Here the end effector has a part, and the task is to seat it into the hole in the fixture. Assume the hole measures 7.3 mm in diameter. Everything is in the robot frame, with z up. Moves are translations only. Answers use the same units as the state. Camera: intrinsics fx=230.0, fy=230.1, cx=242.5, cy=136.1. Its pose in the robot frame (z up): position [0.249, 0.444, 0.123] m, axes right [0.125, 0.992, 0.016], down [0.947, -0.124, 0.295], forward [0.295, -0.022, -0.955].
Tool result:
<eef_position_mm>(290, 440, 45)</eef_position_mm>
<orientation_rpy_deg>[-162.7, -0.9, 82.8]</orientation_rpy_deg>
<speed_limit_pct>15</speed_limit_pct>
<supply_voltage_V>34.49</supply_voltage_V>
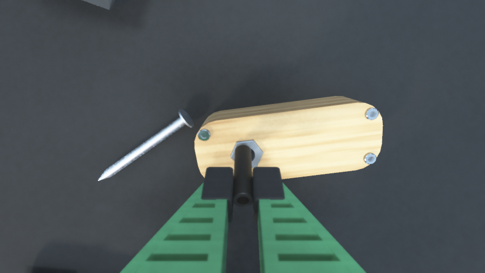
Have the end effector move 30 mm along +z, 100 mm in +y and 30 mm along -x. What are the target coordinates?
(260, 540, 75)
